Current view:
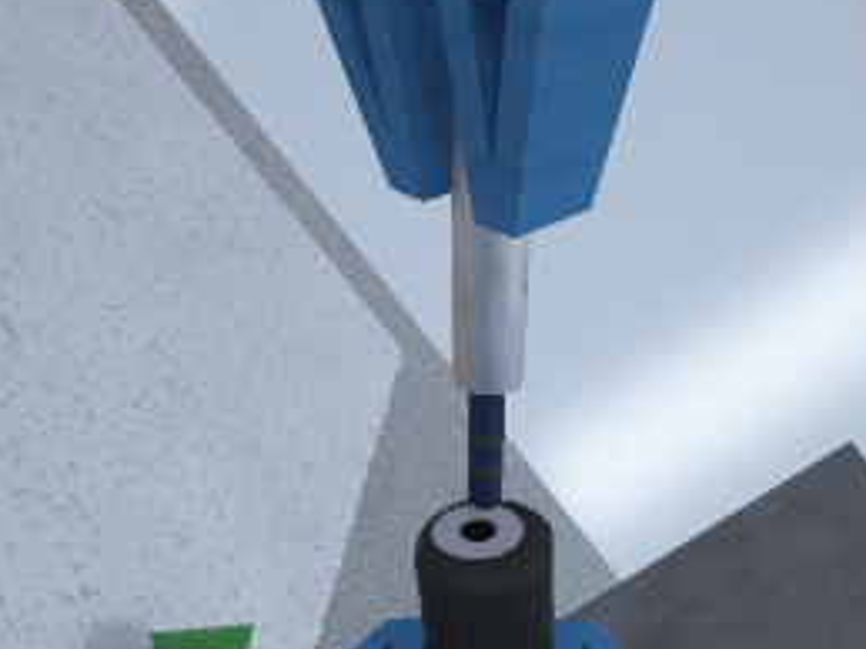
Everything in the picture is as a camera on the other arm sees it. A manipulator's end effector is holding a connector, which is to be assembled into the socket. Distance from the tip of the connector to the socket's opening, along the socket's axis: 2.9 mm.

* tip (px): (484, 504)
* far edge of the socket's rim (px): (477, 519)
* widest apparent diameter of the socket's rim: 39 px
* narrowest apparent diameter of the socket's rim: 23 px
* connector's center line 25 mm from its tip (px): (490, 264)
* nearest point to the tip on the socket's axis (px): (476, 508)

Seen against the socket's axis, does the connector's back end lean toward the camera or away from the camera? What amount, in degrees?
away, 2°

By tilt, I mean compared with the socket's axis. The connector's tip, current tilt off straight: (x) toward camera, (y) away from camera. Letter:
x

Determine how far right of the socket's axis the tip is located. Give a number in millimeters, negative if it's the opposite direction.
0.8

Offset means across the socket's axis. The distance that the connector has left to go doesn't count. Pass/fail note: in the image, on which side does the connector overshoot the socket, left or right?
Right

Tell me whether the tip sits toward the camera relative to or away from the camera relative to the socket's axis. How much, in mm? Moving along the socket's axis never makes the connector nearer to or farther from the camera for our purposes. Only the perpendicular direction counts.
away, 0.6 mm
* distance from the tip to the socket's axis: 1.1 mm
